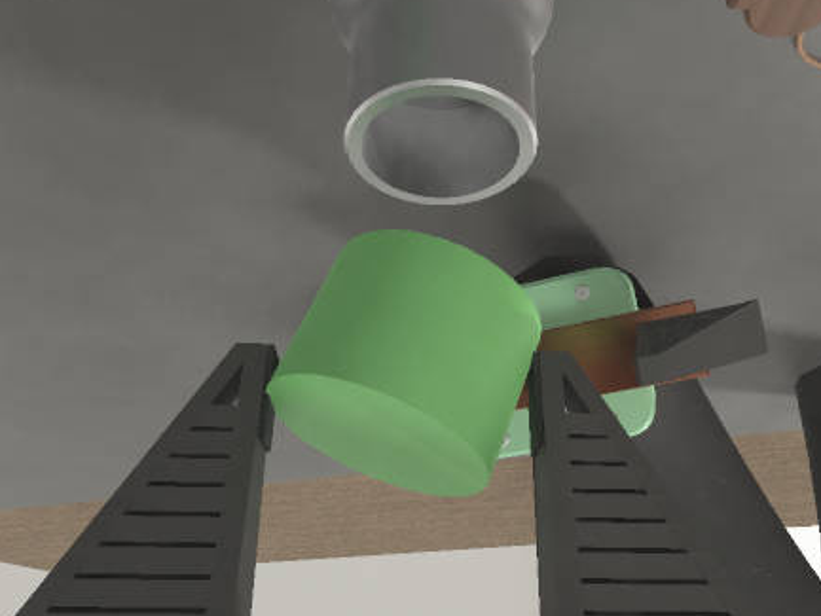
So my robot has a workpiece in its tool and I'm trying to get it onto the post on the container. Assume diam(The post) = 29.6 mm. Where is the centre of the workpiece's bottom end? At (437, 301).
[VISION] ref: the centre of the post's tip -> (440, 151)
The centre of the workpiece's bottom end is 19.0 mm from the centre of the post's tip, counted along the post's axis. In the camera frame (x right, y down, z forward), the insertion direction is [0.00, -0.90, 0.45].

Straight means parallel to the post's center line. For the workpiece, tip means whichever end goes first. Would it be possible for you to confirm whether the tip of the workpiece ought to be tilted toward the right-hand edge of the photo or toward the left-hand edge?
It ought to be tilted toward the left-hand edge.
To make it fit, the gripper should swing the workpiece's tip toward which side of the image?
Left
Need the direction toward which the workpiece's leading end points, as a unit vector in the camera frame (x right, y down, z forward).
[0.34, -0.80, 0.49]
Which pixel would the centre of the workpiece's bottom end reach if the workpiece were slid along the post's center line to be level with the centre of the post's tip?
(438, 201)
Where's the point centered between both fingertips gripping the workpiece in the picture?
(404, 356)
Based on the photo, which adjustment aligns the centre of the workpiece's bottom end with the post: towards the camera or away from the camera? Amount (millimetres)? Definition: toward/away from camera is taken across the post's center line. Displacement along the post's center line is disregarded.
13.2 mm towards
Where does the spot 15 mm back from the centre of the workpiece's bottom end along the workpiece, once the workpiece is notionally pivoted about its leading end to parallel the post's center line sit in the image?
(437, 390)
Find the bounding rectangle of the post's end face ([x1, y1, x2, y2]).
[347, 85, 533, 204]
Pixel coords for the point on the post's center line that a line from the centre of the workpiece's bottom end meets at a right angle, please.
(439, 257)
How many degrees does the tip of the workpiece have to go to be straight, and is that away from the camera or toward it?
5°, toward the camera
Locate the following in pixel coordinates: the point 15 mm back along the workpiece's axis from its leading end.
(402, 381)
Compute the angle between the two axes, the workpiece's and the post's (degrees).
21
